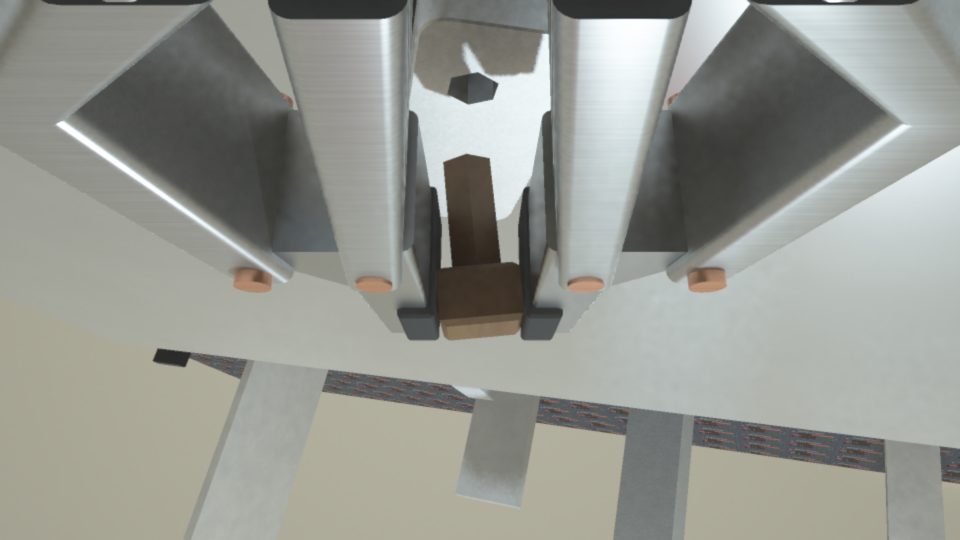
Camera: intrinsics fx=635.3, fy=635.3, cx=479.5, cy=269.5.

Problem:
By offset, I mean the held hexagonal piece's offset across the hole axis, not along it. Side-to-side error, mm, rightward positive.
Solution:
-1.0 mm
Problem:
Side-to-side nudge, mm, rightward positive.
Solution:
1.0 mm
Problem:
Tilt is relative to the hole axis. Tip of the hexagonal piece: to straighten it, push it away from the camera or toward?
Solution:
Away
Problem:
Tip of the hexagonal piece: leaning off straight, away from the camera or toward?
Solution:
Toward
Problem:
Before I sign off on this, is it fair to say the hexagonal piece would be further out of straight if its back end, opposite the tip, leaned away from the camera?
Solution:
Yes
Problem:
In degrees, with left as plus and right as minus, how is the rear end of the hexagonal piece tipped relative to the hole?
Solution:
-5.4°
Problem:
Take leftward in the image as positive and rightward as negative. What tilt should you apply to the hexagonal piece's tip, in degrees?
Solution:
-5.4°
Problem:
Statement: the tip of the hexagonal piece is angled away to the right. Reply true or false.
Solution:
false
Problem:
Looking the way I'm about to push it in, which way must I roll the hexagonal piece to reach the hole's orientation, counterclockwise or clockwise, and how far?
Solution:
Clockwise, 11.0°.
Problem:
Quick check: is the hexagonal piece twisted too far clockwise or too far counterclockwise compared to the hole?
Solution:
counterclockwise
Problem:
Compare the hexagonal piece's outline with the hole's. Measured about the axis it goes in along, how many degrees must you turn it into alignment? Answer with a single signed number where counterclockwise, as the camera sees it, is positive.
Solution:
-11.0 degrees
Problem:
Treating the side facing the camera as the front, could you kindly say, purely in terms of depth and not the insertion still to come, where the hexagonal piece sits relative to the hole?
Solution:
Behind it
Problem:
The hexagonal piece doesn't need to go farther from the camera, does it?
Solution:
No, it doesn't.
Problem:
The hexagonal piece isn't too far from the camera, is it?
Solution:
Yes, it is.
